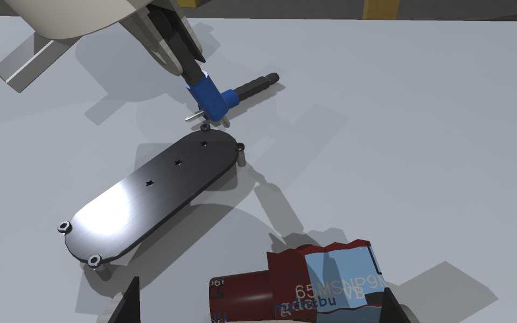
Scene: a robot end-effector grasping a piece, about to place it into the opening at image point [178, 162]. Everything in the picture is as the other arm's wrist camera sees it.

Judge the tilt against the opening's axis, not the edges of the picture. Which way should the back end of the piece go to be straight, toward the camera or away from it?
Away from the camera, by 6.2°.
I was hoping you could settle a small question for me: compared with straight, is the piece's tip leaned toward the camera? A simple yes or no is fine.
No
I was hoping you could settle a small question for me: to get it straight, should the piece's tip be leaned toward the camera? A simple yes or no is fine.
Yes
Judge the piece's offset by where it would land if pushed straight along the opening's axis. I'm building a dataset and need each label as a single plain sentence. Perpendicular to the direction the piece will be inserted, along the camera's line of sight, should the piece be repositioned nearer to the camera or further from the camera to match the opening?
It should be repositioned nearer to the camera.
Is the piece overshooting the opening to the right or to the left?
right
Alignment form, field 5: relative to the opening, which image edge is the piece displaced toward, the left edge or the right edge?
Right edge
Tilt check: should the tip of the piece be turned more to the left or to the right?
left
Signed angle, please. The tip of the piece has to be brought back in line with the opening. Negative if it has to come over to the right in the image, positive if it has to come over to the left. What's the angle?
17.9°
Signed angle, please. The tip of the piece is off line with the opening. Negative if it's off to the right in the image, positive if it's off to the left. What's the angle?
-17.9°
